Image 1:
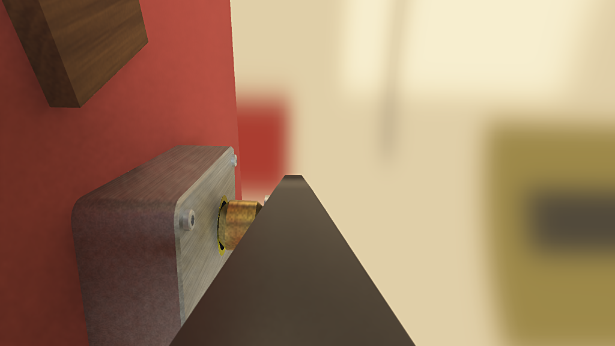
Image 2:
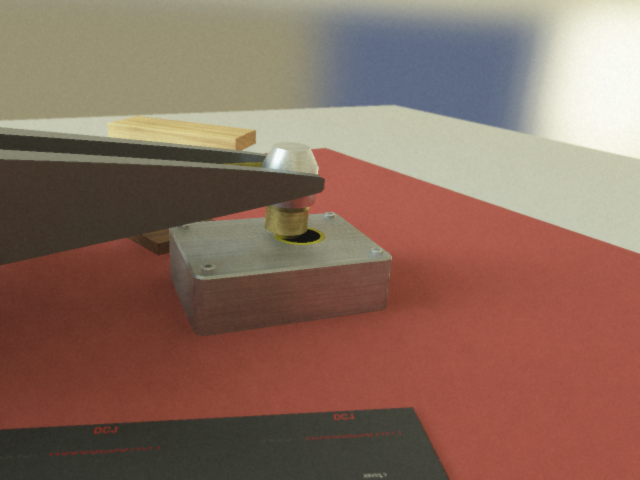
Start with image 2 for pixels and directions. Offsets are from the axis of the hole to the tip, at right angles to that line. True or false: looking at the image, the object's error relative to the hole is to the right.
False

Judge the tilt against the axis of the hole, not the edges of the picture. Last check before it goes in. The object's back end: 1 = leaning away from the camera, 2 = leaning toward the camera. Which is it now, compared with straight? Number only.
2

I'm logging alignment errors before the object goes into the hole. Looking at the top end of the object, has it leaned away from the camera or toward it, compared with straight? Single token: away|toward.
toward
